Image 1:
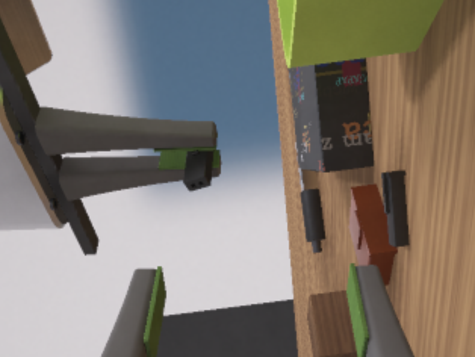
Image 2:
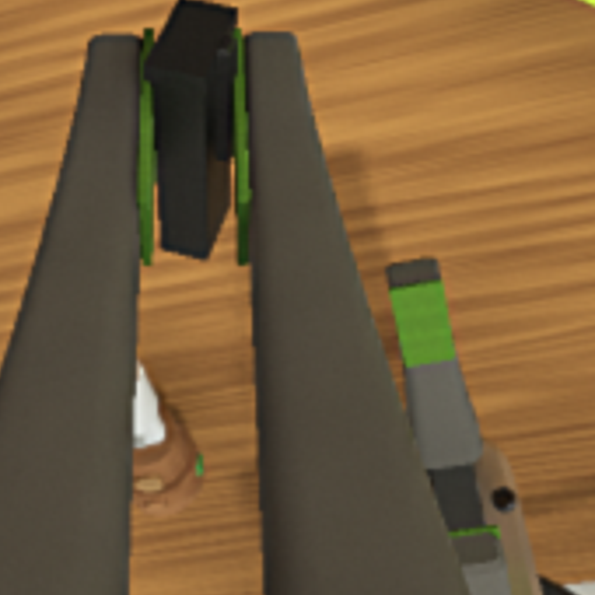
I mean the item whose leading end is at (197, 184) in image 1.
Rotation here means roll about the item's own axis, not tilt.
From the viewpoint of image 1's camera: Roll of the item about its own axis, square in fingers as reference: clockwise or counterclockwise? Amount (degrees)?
Counterclockwise, 19 degrees
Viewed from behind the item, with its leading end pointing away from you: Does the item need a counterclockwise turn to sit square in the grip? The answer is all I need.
Yes
